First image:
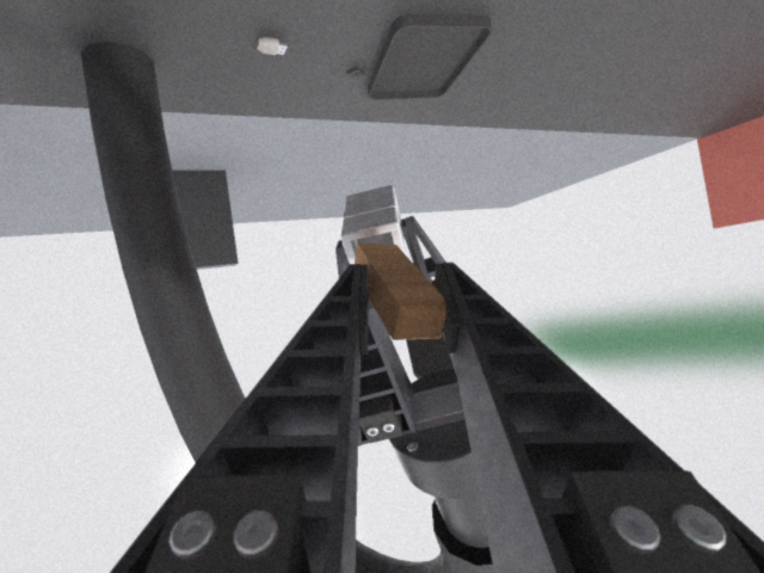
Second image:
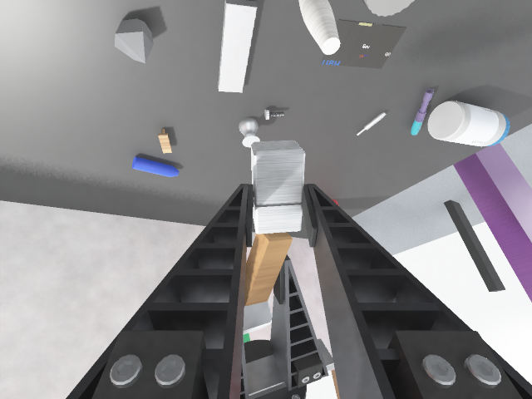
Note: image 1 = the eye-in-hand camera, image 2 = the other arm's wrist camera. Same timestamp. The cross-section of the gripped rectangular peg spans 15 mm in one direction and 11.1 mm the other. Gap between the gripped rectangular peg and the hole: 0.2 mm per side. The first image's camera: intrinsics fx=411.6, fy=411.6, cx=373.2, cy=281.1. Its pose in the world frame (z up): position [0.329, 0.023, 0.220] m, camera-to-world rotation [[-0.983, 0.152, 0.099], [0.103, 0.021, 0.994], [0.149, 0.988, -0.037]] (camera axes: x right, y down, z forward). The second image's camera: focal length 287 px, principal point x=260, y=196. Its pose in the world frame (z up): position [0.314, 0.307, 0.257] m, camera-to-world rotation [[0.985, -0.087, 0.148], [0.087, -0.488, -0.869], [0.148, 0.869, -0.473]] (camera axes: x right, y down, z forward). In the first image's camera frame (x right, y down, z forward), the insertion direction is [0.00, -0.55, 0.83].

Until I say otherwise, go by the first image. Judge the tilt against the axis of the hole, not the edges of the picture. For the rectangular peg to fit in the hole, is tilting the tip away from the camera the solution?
No
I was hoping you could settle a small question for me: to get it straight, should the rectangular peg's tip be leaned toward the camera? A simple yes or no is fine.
Yes
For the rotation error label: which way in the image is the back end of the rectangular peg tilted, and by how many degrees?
Right, 17°
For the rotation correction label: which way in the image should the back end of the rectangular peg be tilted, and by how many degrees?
Left, 17°
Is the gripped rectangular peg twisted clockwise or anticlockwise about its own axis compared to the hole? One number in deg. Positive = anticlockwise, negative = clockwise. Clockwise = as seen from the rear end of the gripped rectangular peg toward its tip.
-24
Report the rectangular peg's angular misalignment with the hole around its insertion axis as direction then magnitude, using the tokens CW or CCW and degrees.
CW 24
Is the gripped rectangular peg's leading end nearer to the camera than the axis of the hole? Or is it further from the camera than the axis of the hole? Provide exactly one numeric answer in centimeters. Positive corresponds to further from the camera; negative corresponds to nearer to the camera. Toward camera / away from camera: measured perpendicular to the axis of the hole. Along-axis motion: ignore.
0.00
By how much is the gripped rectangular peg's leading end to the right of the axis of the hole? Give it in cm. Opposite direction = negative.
-0.02
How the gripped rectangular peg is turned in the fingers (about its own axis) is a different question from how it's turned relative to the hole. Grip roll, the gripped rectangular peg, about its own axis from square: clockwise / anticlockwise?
clockwise
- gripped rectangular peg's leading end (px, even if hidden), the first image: x=373, y=256
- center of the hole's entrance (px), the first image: x=374, y=249
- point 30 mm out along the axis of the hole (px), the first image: x=374, y=296
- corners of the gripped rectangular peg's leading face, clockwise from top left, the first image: x=358, y=244, x=392, y=245, x=388, y=267, x=355, y=267
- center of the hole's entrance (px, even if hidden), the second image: x=276, y=223
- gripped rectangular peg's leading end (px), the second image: x=276, y=231
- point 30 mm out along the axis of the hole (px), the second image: x=275, y=270
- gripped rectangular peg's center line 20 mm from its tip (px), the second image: x=264, y=262
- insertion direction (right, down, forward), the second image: [-0.01, -0.90, -0.43]
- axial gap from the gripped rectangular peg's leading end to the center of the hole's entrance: 0.51 cm
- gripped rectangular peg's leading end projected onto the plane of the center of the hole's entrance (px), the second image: x=276, y=223
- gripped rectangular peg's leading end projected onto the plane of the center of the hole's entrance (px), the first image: x=373, y=249
